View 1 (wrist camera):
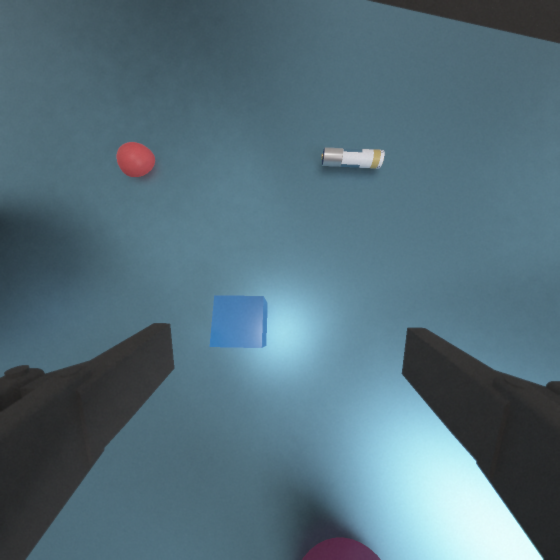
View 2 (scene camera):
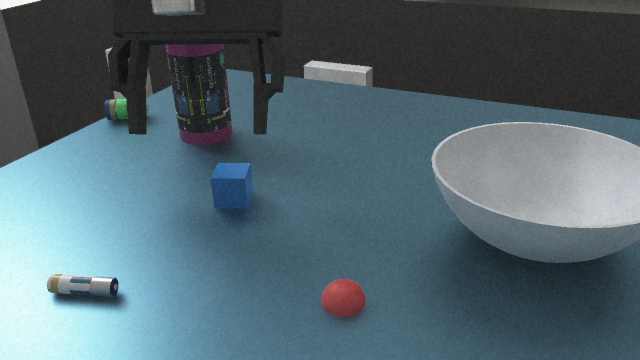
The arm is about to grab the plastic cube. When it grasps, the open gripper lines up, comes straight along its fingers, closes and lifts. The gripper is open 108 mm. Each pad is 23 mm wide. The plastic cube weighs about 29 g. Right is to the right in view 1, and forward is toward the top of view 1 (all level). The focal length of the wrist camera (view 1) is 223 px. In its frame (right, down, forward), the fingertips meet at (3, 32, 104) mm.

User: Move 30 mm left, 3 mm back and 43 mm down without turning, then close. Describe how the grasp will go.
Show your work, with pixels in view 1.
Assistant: Open fingertips: (158, 348) and (323, 352)
Their height above the table: 19 mm
Way in: clear.
The fingers overlap it by 10 mm from their tips.
Width at the pads: 31 mm
Once gripped, the pads press on it head-on.
Weight: about 29 g
Center of mass: (242, 322)
The pads can hold that.
Answer: It's held firmly, and lifts cleanly.
